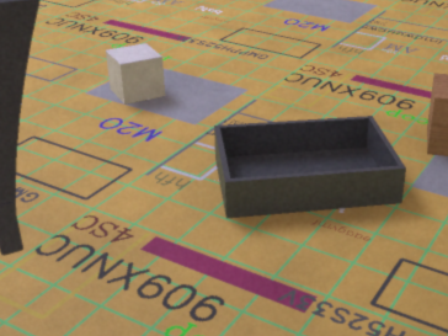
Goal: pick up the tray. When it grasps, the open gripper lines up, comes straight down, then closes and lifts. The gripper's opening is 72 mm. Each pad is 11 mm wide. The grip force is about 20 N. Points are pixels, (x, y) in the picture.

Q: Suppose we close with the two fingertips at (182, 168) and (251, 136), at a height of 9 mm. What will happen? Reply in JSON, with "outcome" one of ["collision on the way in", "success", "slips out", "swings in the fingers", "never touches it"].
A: {"outcome": "slips out"}
